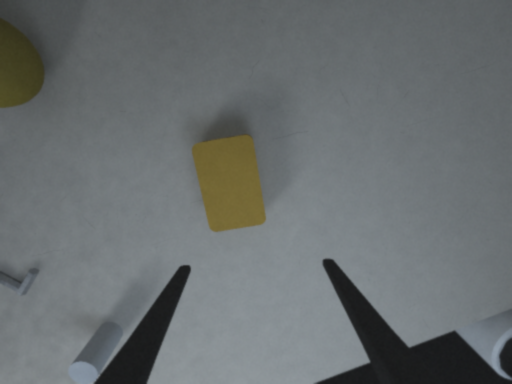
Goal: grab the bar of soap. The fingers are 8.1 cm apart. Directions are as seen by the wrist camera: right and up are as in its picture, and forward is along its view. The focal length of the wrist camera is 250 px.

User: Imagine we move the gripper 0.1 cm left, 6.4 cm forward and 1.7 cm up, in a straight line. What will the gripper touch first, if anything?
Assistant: Nothing

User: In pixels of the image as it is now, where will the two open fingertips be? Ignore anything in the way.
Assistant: [208, 226] and [301, 222]

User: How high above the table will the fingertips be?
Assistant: 4.0 cm
